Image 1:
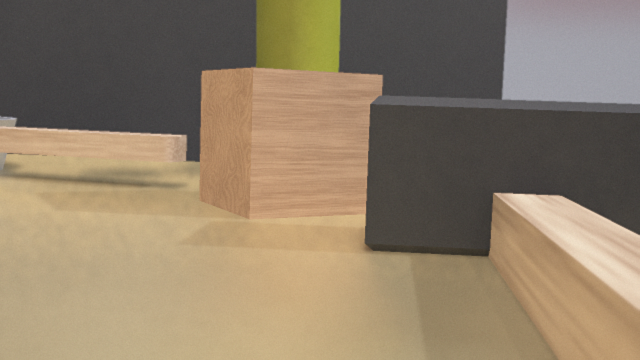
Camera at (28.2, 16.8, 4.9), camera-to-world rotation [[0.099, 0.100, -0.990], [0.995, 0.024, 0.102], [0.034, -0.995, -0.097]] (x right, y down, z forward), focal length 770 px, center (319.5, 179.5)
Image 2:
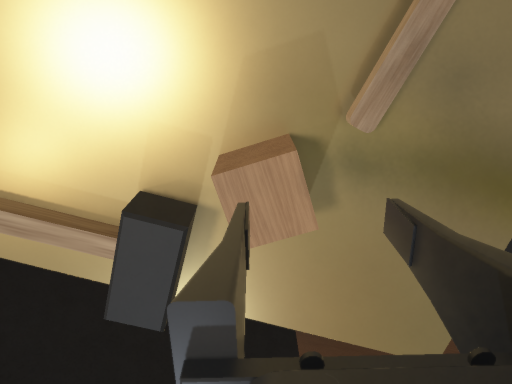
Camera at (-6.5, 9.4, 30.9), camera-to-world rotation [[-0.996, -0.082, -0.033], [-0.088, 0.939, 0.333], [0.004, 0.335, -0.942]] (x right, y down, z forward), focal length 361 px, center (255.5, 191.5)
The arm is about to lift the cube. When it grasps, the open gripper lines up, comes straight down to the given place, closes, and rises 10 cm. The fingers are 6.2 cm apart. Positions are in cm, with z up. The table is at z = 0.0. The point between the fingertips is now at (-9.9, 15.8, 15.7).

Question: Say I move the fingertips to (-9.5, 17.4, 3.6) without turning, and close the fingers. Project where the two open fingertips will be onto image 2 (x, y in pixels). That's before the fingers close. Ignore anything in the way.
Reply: (244, 175) and (323, 173)

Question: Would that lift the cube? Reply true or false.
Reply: false

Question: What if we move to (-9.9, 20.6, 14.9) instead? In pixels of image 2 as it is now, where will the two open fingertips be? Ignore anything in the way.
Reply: (242, 296) and (360, 293)

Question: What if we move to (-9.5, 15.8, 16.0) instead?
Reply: (240, 221) and (378, 217)

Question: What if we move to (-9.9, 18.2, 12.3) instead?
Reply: (246, 234) and (355, 231)

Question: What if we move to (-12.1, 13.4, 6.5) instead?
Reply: (285, 134) and (376, 132)

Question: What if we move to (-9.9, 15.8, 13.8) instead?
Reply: (250, 204) and (372, 201)

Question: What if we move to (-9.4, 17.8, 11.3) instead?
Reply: (239, 219) and (344, 216)

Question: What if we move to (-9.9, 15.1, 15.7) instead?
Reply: (250, 205) and (387, 202)

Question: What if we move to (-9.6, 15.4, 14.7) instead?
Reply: (242, 203) and (371, 200)
